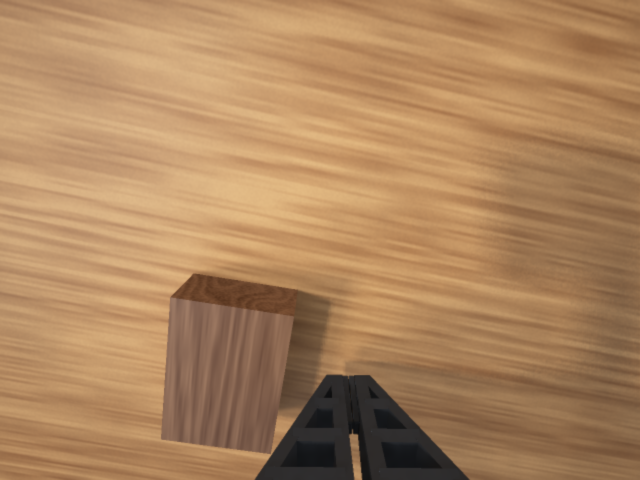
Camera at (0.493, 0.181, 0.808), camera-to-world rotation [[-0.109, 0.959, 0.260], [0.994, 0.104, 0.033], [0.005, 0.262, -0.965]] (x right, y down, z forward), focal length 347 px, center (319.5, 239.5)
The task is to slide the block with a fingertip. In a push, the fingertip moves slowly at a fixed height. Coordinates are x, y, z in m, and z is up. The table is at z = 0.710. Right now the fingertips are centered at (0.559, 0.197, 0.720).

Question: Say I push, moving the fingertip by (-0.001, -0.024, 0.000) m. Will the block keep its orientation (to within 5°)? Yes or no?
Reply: Yes

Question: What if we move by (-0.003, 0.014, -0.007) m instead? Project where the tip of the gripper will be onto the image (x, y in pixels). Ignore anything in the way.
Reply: (390, 361)

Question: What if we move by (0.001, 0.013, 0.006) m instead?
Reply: (396, 401)
